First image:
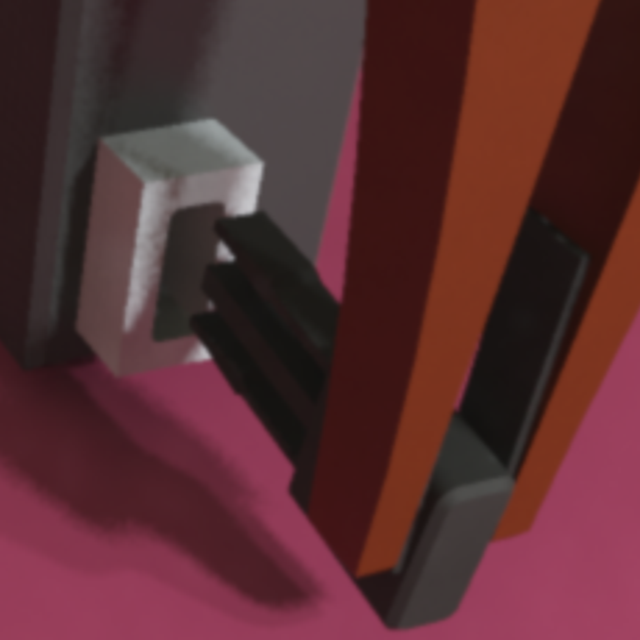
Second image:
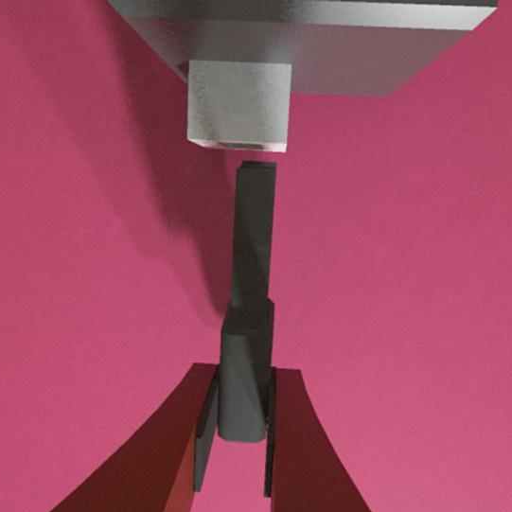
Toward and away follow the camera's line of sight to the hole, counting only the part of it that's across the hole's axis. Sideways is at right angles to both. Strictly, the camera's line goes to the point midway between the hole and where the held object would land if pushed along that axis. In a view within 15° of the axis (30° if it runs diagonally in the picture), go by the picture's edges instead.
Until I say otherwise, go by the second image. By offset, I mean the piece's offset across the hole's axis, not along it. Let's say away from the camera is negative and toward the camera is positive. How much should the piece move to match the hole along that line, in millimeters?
-2.0 mm
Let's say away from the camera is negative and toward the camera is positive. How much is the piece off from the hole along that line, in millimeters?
+2.0 mm
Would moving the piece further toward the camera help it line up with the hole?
No
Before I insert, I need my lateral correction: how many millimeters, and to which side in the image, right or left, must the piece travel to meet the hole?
3.0 mm, left
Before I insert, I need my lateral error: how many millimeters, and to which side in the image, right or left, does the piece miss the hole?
3.0 mm, right
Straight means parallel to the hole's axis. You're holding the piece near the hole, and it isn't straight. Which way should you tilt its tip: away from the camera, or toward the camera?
away
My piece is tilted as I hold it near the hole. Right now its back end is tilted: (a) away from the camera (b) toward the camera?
a
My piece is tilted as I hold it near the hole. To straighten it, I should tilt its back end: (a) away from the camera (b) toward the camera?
b
